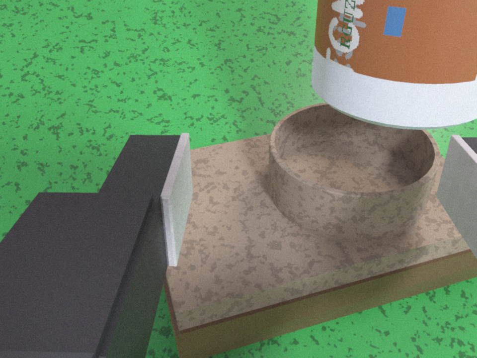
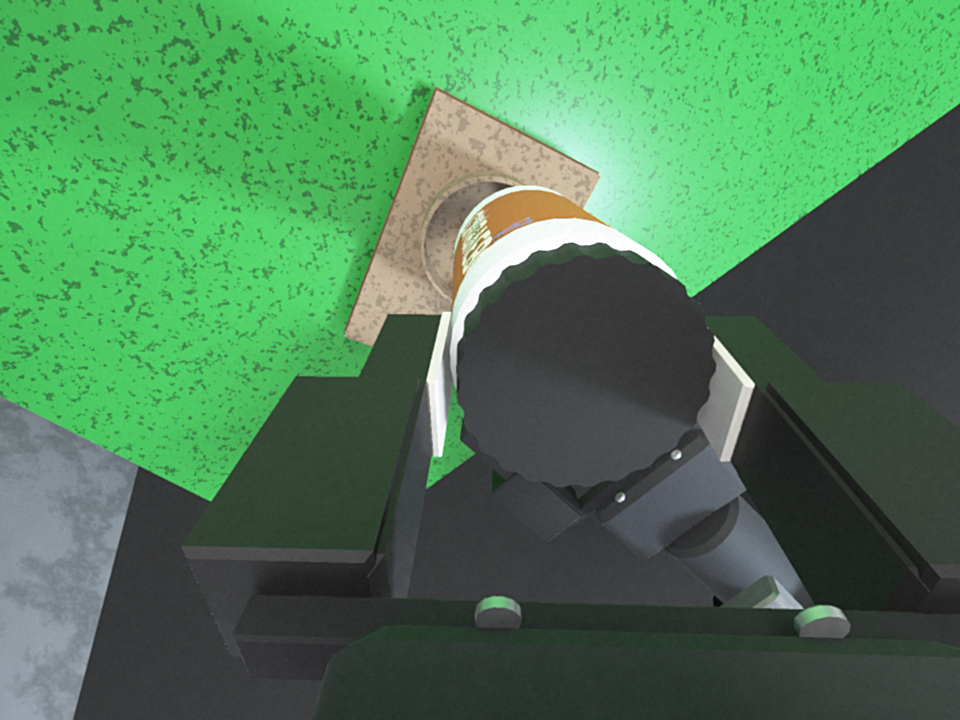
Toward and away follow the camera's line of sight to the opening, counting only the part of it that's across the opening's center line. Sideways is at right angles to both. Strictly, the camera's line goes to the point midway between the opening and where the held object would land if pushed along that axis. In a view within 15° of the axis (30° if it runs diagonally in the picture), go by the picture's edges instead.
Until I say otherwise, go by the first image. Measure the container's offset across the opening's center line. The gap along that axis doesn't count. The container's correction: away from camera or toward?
Away from the camera.
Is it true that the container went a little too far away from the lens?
No
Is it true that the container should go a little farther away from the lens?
Yes
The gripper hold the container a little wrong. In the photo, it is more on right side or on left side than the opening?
Right side
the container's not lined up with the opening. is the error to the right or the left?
to the right
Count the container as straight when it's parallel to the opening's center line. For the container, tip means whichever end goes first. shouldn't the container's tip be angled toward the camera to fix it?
no
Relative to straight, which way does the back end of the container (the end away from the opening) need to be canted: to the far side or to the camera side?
Camera side
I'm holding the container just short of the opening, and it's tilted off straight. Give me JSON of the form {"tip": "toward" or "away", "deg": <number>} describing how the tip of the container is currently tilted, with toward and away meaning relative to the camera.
{"tip": "toward", "deg": 3}
